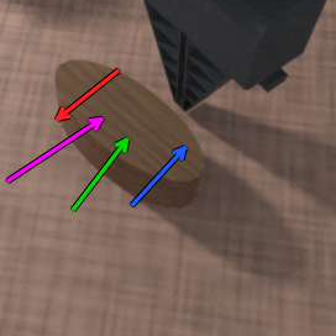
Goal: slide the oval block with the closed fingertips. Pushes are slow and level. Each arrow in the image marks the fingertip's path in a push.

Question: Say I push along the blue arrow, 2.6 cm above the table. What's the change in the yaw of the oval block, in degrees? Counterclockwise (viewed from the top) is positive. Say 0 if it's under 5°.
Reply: 36
